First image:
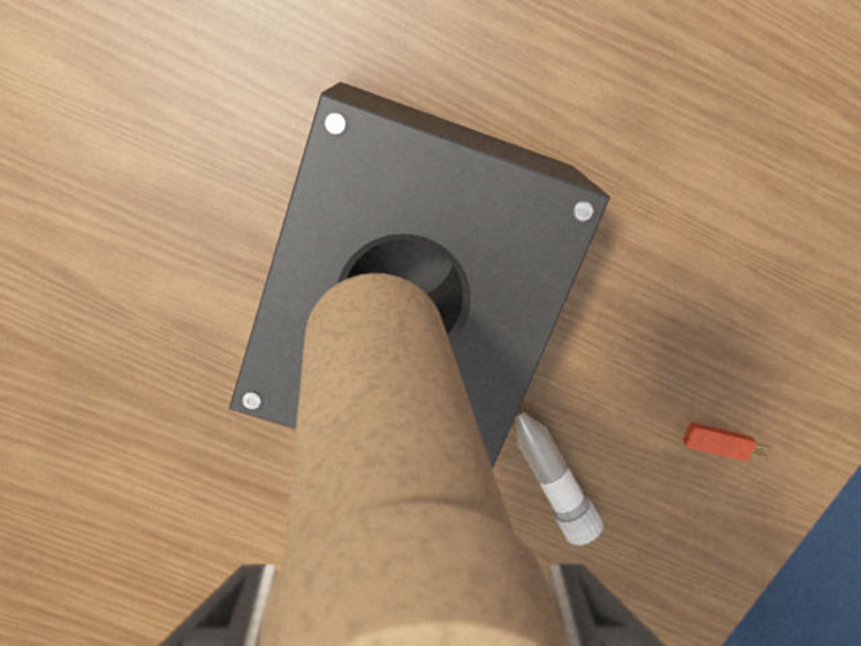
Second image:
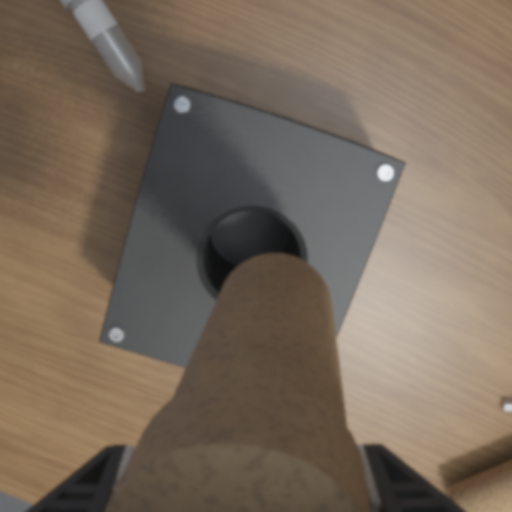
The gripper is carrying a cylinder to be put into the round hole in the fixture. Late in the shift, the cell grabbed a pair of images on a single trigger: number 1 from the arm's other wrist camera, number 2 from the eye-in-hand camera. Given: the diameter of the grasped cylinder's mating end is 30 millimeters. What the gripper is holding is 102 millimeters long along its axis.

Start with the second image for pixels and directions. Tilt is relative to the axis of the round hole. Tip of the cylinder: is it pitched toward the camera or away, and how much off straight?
Away, 2°
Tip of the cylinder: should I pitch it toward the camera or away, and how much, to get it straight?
Toward, 2°
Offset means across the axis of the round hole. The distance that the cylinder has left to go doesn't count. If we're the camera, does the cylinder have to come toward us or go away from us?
toward us
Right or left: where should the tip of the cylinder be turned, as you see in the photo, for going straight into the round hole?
left
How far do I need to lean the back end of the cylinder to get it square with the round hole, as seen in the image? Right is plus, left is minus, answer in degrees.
5°
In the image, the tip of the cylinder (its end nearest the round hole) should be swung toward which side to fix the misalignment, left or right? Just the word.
left
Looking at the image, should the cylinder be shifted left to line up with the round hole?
Yes
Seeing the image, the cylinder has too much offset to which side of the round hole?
The right
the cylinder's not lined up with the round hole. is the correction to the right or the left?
to the left
